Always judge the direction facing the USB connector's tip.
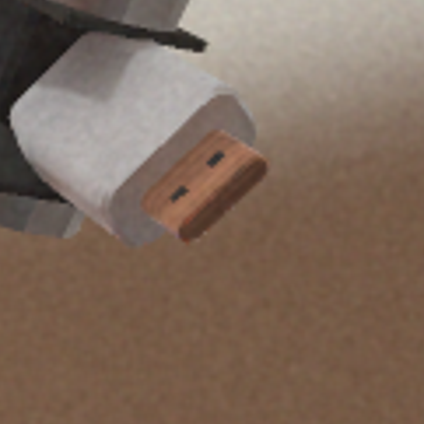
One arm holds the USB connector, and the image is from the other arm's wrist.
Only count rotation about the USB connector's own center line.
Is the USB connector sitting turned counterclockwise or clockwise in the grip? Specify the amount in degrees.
28° clockwise
